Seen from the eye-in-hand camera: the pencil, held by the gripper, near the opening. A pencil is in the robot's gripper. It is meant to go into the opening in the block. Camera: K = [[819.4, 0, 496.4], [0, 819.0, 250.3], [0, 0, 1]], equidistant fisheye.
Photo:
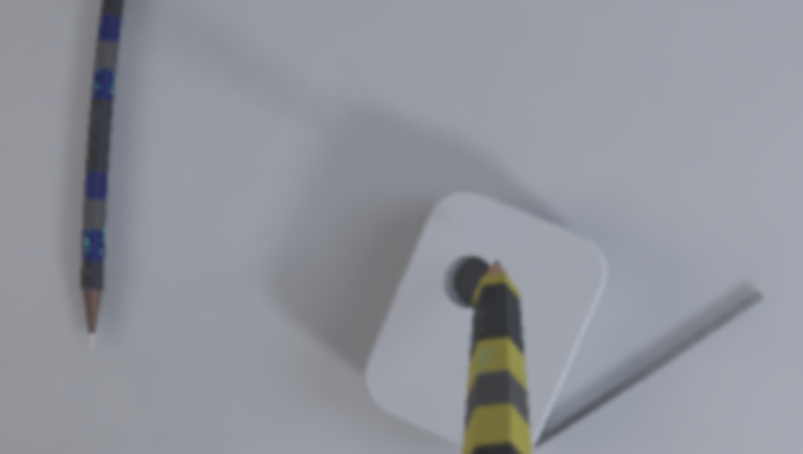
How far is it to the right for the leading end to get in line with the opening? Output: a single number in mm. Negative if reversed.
-8.2
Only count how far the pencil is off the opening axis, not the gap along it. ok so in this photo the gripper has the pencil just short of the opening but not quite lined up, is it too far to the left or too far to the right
too far to the right
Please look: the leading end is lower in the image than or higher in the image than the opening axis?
higher
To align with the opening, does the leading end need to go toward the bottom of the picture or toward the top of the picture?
down
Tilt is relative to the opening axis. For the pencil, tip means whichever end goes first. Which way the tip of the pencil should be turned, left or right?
It should be turned to the right.
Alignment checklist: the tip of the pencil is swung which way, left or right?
left
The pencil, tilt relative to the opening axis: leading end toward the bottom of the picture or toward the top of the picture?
up
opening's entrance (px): [469, 281]
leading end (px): [496, 262]
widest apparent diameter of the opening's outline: 53 px
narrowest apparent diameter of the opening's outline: 53 px
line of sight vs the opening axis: 7 degrees
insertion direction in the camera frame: [0.08, 0.05, 1.00]
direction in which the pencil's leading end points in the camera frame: [0.00, -0.29, 0.96]
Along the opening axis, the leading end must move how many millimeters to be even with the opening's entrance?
Hard to tell when looking along the axis: about 3 to 26 mm. A side view would settle it.
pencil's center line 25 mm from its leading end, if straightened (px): [487, 258]
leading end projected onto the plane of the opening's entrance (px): [499, 263]
